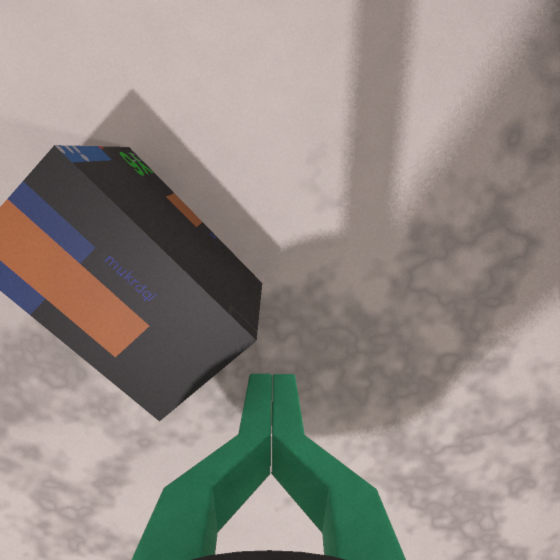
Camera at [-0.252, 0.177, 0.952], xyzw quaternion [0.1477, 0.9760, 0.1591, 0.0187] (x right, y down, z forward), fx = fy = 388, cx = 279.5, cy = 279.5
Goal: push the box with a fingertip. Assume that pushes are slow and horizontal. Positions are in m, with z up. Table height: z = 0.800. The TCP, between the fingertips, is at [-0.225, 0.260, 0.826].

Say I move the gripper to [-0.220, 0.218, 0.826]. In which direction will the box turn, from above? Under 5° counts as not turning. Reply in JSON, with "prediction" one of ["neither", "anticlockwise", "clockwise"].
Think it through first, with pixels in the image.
The push goes from [272, 395] to [221, 299].
In the image, it goes mostly up.
The center of mass is at [143, 272].
The push's line passes right of the center of mass.
Pushing up, right of the center of mass, turns it counterclockwise.
Answer: {"prediction": "anticlockwise"}

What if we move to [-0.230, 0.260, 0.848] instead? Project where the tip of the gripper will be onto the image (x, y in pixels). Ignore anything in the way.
[287, 431]

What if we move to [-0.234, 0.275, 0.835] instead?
[308, 436]
